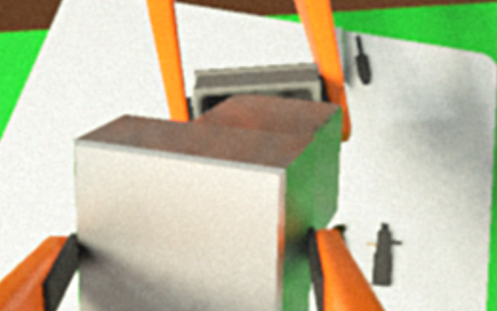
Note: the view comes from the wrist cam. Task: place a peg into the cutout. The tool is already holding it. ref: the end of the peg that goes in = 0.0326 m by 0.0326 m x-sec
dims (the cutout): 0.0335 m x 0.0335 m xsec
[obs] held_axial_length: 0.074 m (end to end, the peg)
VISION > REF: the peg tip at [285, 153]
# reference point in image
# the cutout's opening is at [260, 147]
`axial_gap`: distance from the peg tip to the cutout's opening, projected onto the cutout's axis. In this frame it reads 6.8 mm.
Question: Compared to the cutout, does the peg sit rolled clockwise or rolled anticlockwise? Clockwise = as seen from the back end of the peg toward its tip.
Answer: Clockwise
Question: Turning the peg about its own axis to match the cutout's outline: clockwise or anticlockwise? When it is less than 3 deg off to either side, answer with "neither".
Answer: Anticlockwise
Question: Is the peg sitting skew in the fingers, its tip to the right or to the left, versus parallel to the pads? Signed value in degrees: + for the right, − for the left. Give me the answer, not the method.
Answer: 20
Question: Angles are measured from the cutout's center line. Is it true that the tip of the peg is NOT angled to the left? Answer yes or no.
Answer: yes
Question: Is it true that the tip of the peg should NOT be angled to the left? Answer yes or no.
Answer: no
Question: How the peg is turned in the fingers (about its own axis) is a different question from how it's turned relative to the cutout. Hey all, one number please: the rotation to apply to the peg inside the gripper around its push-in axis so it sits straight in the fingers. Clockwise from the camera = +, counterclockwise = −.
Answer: -3°
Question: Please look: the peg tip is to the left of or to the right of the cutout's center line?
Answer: Right
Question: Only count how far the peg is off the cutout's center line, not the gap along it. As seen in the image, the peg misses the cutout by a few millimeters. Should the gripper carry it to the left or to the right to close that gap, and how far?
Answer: To the left, 7.3 mm
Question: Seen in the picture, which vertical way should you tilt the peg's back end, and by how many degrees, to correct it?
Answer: Up, 3°
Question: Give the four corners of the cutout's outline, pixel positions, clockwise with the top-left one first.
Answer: [200, 96], [313, 89], [319, 198], [208, 205]
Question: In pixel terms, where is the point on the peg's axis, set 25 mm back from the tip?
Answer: [256, 181]
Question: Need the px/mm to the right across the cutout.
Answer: 3.3
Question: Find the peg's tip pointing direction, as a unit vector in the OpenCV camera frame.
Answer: [0.35, -0.18, 0.92]
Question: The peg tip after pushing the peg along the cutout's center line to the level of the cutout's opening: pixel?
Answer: [284, 147]
